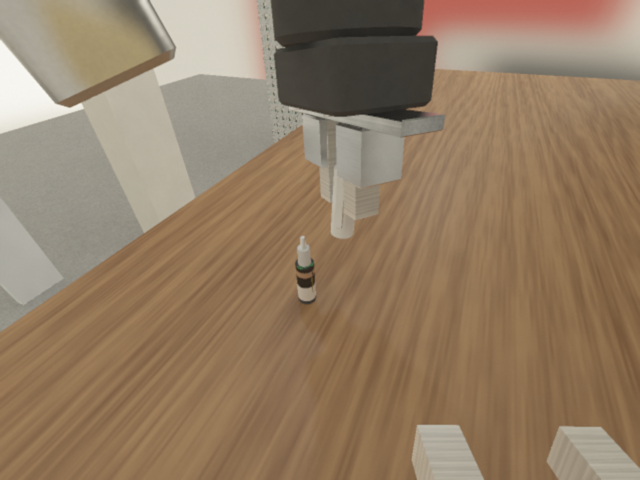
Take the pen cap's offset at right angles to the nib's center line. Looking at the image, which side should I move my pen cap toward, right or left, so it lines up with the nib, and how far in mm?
Left, 25.8 mm
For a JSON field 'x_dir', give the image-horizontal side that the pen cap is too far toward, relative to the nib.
right
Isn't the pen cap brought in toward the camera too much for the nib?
Yes
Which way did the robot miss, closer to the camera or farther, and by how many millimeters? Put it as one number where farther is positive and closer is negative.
-9.0 mm
